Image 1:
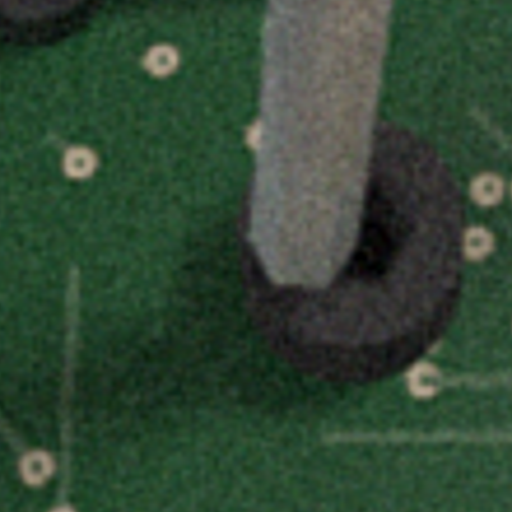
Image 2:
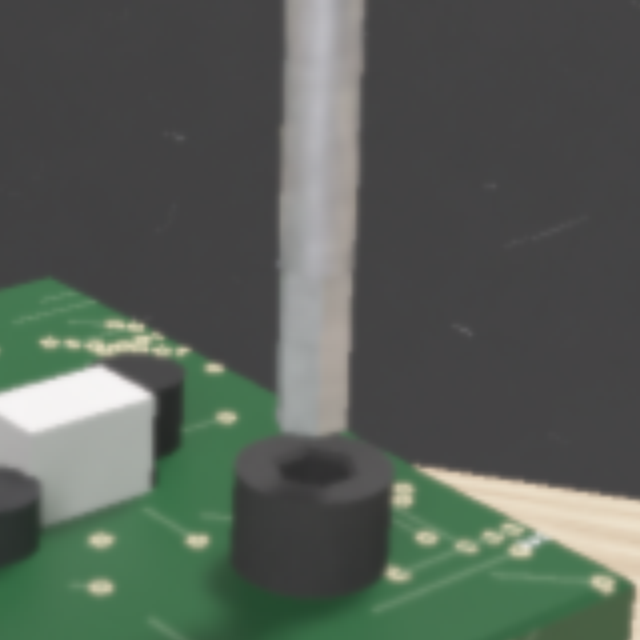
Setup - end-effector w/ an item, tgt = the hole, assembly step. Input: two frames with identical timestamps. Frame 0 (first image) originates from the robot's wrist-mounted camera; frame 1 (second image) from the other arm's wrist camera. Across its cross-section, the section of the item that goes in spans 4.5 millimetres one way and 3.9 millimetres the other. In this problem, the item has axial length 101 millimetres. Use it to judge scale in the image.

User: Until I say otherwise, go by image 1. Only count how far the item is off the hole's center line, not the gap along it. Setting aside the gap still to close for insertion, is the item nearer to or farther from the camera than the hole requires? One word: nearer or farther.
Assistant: nearer
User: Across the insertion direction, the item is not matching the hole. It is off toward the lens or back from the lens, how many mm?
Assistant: Toward the lens, 1.6 mm.
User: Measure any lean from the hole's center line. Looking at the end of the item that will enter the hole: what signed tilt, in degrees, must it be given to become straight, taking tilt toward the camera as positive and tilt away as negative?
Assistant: -6°
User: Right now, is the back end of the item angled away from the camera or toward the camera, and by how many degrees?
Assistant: Away from the camera, 6 degrees
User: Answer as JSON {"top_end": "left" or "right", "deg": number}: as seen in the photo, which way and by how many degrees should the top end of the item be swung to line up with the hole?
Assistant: {"top_end": "left", "deg": 4}
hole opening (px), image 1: (352, 228)
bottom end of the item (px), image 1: (302, 242)
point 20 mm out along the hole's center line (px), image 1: (350, 73)
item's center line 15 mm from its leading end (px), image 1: (319, 90)
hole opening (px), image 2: (314, 466)
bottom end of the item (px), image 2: (311, 428)
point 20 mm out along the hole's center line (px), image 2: (333, 160)
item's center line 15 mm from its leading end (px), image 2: (319, 185)
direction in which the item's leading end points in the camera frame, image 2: [-0.04, 0.98, 0.18]
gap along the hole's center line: 3.8 mm
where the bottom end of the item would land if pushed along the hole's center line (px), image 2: (307, 485)
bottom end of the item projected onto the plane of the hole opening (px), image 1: (303, 268)
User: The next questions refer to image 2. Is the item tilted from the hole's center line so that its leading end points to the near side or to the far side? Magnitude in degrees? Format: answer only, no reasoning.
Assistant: near side, 6°
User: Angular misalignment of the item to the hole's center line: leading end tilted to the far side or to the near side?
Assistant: near side
